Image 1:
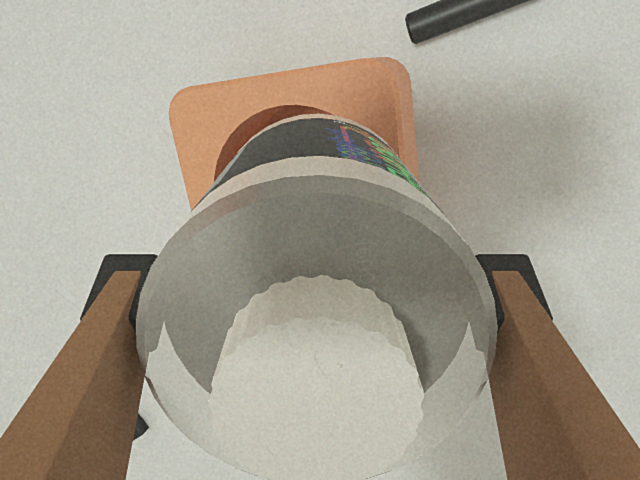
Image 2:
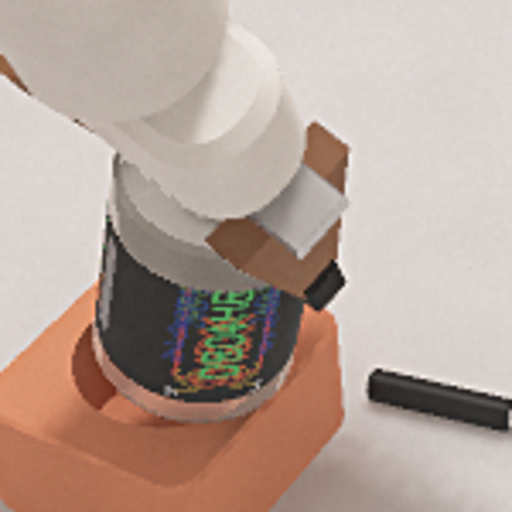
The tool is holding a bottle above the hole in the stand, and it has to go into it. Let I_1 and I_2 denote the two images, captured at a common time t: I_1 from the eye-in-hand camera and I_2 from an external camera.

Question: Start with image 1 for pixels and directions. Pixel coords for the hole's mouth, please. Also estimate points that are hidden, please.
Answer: (296, 198)

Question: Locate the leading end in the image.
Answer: (316, 210)

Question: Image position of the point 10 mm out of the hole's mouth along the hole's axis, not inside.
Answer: (286, 207)

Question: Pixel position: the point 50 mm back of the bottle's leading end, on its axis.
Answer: (316, 282)

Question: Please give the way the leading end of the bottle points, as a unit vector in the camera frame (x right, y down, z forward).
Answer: [0.00, -0.37, 0.93]

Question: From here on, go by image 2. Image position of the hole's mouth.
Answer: (173, 354)

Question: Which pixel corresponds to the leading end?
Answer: (193, 342)

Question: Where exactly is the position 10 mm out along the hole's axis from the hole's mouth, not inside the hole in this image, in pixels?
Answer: (170, 329)

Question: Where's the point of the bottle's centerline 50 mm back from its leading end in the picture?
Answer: (211, 233)

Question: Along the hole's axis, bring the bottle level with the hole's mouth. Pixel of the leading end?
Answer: (196, 368)

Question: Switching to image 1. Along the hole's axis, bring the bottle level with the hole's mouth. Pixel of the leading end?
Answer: (325, 201)

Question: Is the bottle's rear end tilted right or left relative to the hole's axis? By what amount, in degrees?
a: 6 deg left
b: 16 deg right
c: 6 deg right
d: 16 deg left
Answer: b

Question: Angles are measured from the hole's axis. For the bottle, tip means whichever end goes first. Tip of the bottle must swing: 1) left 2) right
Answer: 2

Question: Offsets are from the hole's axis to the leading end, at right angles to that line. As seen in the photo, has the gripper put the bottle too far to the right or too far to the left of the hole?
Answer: It has put it too far to the right.

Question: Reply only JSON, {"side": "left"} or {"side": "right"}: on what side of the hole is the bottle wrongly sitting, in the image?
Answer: {"side": "right"}

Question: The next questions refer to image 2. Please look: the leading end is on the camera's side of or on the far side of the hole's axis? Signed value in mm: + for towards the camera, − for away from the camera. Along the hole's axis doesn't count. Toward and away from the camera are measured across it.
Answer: 7.5

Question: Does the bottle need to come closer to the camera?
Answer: No.
